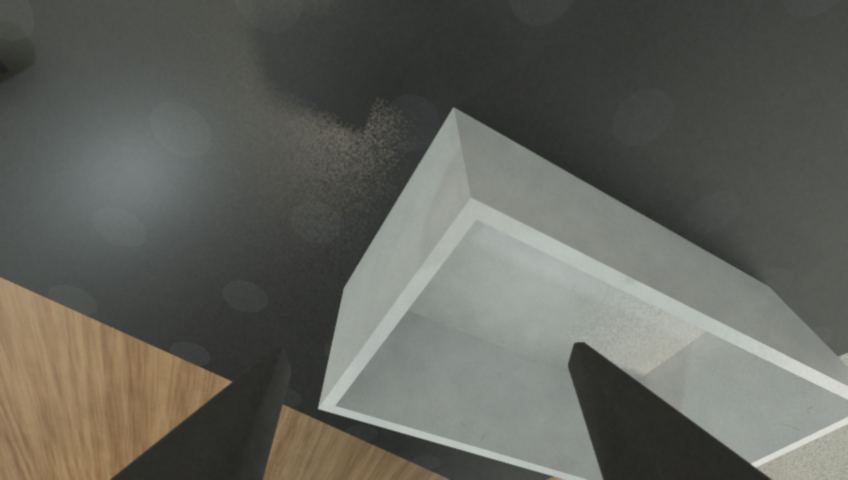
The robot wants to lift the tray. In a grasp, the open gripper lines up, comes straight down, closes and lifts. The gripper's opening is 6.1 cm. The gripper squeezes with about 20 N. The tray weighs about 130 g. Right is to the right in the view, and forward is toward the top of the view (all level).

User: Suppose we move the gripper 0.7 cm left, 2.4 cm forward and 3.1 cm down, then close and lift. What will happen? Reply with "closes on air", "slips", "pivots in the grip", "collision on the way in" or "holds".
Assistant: collision on the way in

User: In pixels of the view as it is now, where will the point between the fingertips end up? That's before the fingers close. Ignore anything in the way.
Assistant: (399, 185)

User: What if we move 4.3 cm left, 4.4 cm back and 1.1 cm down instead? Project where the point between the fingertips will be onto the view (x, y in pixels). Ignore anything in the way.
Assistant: (284, 420)

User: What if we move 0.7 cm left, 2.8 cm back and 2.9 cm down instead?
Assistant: (404, 338)

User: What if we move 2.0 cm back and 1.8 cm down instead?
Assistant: (427, 348)

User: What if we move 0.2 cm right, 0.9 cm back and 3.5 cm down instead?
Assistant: (432, 279)

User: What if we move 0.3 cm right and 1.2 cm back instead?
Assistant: (443, 390)

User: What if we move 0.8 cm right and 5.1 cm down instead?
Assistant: (450, 223)

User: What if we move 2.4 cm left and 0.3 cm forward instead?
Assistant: (314, 349)

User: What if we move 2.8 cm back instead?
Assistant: (428, 426)
